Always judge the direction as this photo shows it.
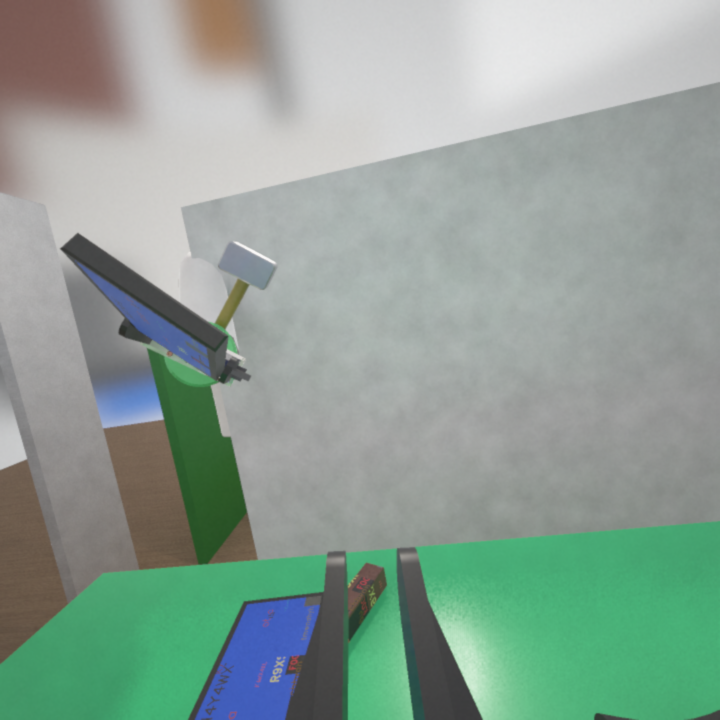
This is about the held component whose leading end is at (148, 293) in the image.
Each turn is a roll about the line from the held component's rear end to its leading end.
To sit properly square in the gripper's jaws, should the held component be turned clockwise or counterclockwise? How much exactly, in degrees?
counterclockwise, 8°
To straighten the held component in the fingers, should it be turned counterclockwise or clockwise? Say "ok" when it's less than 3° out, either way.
counterclockwise
